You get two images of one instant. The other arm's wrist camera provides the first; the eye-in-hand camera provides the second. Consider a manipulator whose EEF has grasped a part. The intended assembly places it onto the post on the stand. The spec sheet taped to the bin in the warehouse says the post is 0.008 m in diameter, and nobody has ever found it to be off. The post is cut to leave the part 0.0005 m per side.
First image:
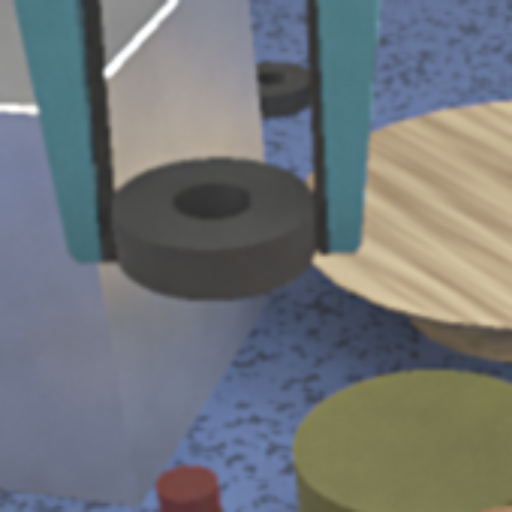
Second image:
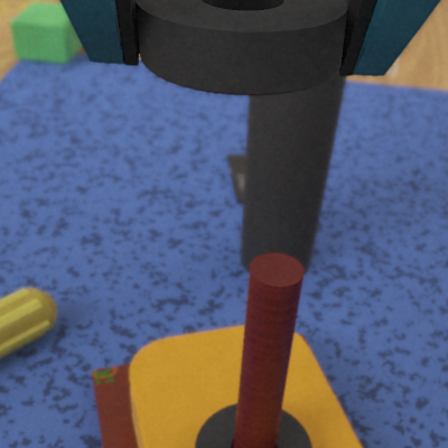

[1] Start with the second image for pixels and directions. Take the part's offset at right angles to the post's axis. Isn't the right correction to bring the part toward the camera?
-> No
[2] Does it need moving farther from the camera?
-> Yes.
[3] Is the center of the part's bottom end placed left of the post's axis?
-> Yes
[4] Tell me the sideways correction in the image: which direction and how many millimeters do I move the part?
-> Right, 7.2 mm
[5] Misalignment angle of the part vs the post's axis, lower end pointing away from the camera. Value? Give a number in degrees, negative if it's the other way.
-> 0
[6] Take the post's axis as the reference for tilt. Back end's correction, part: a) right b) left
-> a
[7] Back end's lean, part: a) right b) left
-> b
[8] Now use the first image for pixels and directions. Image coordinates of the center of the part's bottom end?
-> [216, 253]
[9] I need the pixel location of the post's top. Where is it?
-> [186, 482]
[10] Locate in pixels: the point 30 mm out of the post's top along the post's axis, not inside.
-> [154, 261]
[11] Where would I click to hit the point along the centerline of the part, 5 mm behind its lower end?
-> [213, 212]
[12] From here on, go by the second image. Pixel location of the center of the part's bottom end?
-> [241, 57]
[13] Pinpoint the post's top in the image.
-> [277, 269]
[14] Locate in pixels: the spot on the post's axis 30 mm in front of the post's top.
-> [303, 65]
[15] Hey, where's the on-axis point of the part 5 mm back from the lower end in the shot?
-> [242, 11]
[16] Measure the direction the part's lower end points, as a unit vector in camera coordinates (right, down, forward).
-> [-0.05, 0.77, 0.63]
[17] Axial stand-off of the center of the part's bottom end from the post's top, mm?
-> 30.5 mm
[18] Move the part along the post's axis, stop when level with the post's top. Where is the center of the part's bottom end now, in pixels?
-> [228, 268]
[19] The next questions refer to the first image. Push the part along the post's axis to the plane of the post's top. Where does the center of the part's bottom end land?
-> [244, 479]
